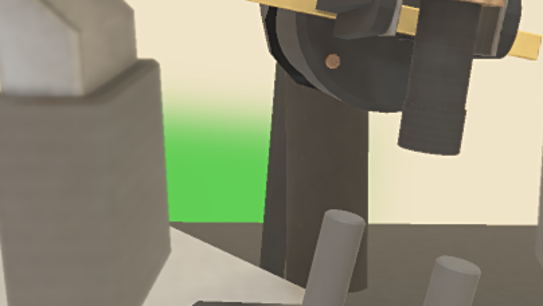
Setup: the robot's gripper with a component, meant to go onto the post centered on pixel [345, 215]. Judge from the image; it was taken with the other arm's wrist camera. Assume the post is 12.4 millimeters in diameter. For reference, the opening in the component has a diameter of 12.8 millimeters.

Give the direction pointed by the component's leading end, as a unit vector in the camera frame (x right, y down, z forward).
[-0.13, 0.98, 0.18]
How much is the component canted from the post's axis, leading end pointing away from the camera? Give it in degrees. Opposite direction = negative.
0
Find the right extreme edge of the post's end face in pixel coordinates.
[363, 220]
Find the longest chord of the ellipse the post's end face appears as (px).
37 px
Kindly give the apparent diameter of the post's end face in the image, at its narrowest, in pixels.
8 px
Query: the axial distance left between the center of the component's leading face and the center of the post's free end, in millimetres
27 mm
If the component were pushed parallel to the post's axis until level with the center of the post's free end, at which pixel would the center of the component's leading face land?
[402, 244]
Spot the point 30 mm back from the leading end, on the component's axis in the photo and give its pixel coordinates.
[445, 37]
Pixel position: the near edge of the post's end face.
[344, 219]
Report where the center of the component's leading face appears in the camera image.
[428, 149]
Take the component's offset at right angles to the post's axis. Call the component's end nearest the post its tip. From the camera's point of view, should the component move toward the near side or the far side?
Toward the far side.
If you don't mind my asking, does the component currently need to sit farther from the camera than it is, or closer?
farther
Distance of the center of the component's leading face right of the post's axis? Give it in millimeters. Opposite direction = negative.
+18
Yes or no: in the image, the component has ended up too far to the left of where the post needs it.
No
